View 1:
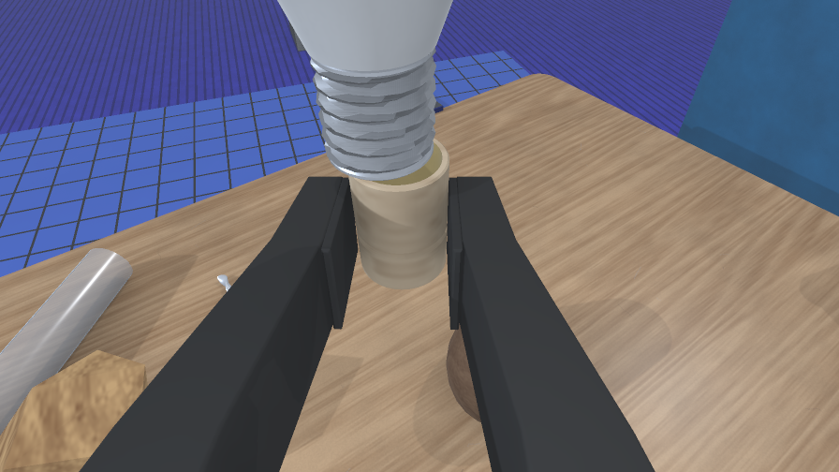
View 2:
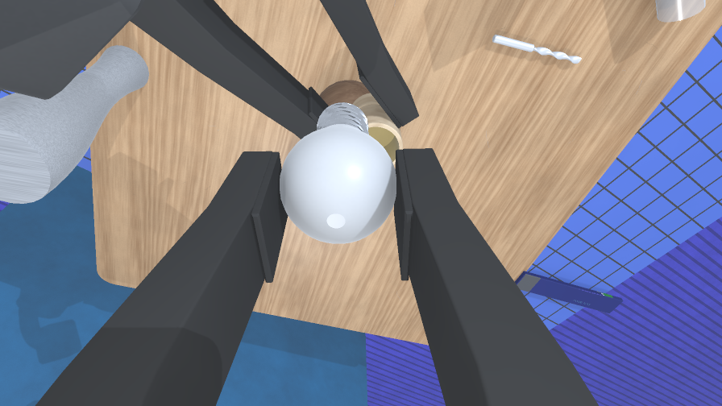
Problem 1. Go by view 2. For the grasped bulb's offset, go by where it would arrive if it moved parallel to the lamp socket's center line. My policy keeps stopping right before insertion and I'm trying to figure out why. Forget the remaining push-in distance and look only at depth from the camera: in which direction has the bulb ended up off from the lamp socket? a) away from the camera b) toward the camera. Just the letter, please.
b
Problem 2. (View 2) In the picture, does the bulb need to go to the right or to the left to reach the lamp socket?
It needs to go to the right.
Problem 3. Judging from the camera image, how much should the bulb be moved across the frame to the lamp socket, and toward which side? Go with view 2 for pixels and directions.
11.3 mm toward the right
